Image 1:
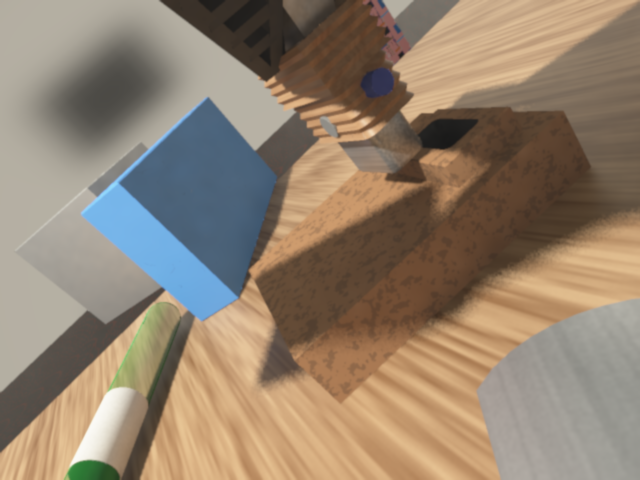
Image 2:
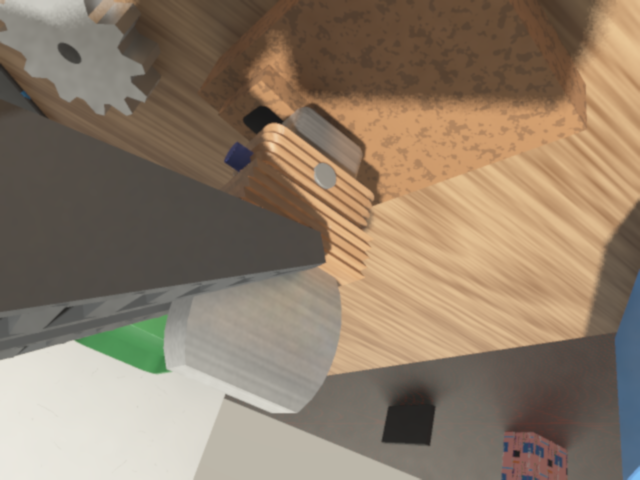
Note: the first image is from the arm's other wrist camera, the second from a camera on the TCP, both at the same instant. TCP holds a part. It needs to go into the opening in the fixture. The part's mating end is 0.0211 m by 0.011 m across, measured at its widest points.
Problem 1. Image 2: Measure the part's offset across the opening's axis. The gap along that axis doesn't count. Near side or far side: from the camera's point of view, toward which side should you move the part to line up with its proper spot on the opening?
Far side
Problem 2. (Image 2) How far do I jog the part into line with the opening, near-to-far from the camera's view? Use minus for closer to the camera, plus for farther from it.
+9 mm
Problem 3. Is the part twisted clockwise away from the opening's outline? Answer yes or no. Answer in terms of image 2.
No
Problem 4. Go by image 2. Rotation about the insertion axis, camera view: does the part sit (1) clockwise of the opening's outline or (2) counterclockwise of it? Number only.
2
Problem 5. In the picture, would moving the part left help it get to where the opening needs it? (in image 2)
Yes
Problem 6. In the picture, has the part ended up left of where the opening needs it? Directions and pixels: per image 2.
No
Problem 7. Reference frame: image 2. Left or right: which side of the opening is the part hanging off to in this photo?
right
